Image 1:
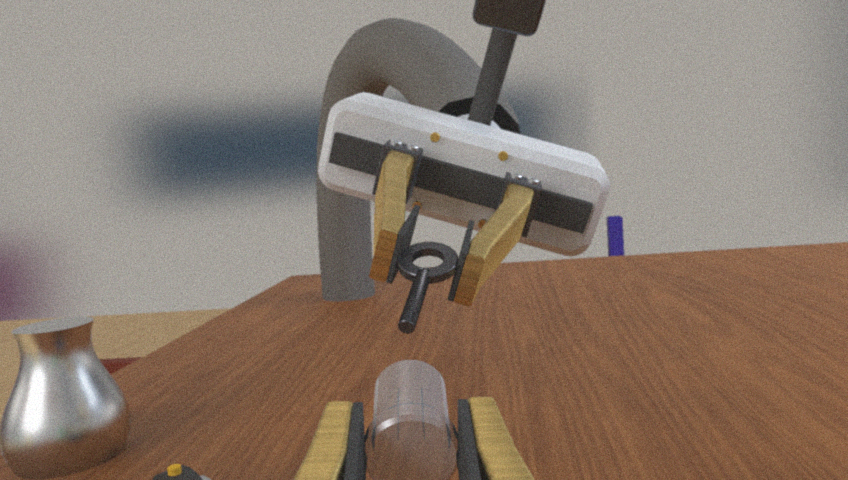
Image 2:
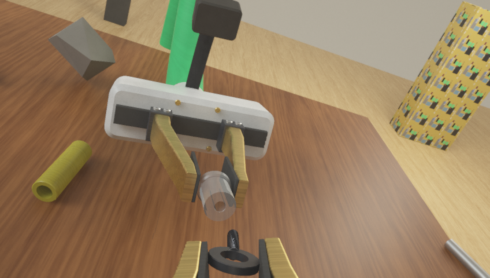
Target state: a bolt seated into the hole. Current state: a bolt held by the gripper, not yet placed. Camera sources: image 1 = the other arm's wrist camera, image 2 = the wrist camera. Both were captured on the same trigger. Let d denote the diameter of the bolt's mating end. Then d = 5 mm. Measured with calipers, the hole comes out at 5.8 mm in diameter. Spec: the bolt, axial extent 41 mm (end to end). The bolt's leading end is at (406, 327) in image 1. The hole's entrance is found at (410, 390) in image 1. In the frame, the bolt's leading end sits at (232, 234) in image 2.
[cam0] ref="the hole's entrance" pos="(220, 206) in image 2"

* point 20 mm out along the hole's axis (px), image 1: (409, 348)
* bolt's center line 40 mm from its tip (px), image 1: (433, 246)
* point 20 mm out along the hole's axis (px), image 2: (227, 227)
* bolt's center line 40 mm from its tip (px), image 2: (233, 269)
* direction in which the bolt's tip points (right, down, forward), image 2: [-0.04, -0.04, 1.00]
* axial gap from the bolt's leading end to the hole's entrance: 28.6 mm
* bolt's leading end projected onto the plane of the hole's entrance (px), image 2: (222, 203)
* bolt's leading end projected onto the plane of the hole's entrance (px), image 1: (407, 384)

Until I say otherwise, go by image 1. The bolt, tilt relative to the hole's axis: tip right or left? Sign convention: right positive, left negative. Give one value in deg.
-13

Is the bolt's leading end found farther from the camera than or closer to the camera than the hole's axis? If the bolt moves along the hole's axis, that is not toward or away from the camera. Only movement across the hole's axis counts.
closer

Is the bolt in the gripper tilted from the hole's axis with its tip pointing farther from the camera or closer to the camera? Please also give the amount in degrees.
farther, 14 degrees

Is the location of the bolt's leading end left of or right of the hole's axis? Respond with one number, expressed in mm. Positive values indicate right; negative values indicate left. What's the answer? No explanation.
-0.7

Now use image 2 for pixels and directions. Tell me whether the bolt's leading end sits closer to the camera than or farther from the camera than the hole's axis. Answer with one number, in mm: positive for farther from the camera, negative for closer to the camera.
-1.1

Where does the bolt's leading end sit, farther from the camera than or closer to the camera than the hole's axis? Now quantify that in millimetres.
closer, 1.1 mm
